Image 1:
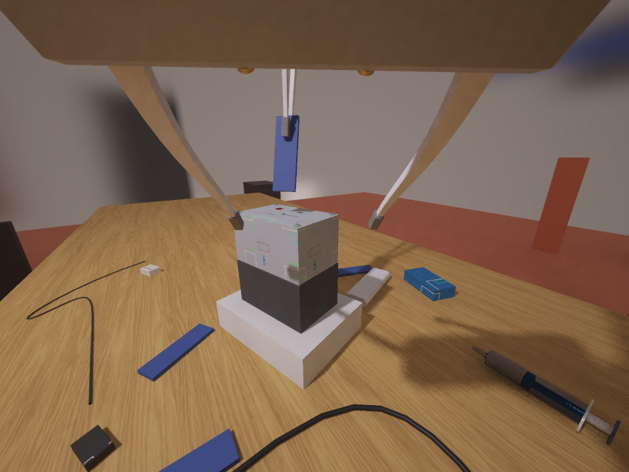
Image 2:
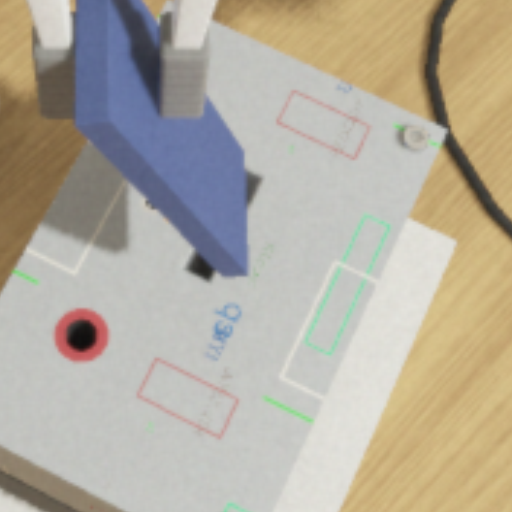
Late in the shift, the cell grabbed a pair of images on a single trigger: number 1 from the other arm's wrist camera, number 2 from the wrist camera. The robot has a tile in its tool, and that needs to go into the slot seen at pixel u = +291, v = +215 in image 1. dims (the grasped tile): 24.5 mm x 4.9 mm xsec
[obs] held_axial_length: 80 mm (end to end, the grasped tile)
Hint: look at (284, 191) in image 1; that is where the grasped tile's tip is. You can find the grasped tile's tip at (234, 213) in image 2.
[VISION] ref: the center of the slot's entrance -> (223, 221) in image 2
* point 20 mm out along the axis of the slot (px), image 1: (290, 196)
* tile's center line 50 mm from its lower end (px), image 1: (286, 144)
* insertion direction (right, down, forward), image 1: [0.01, 0.95, 0.32]
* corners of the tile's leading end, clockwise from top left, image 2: (219, 154), (244, 151), (249, 276), (223, 278)
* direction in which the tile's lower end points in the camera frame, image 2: [0.28, 0.34, 0.90]
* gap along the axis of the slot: 25.7 mm
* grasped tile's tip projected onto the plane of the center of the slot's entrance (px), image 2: (223, 252)
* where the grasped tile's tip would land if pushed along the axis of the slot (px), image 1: (285, 214)

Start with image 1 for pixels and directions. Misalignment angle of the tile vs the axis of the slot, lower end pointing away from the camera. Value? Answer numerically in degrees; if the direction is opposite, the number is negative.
-18

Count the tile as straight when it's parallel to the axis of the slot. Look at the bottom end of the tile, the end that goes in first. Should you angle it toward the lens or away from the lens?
away

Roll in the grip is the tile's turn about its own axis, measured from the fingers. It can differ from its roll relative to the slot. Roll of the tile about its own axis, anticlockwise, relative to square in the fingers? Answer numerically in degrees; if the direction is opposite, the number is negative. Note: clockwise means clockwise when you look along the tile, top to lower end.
0

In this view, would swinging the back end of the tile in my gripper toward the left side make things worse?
No

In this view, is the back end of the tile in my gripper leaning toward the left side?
No

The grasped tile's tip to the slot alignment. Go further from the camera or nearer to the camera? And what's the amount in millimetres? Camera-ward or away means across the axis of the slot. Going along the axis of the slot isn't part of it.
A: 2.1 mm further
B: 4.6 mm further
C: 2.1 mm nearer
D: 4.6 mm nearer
C

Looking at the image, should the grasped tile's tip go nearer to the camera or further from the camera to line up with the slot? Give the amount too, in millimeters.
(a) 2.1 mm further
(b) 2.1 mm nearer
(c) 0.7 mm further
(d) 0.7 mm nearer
b

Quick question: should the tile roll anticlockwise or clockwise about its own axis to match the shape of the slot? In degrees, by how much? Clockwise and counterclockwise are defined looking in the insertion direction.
clockwise, 28°
